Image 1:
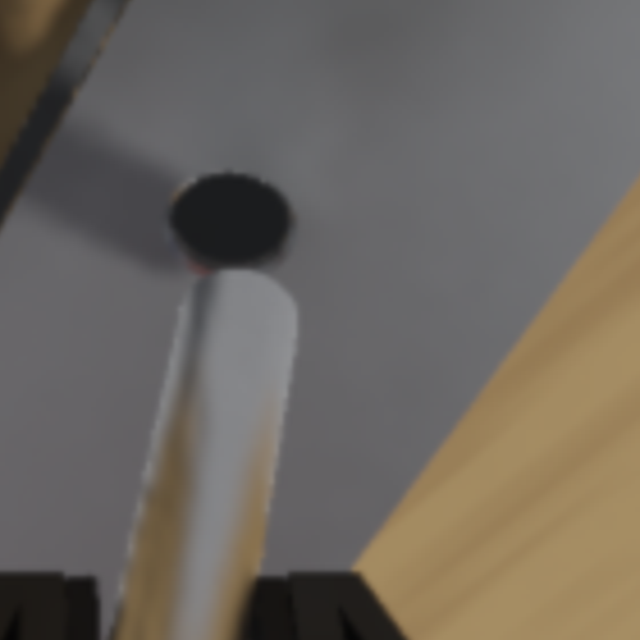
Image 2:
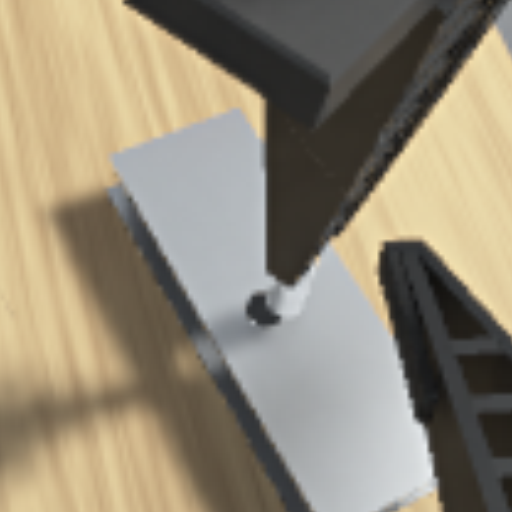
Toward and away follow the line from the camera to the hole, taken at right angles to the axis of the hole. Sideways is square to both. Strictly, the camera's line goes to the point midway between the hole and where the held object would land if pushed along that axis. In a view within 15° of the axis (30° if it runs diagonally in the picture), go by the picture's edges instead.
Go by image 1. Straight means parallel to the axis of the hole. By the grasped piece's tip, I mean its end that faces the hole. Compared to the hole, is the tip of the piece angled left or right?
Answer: Right.

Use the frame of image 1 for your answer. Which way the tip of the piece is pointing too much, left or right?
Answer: It points too much to the right.

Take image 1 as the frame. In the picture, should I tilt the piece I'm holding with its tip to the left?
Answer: Yes

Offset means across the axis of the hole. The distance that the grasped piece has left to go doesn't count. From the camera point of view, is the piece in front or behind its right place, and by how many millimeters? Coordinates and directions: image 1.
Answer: Behind, 3 mm

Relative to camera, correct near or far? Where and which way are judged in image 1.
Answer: Near

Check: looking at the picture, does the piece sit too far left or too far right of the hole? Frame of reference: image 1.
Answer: Too far right

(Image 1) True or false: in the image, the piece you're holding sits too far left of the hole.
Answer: False
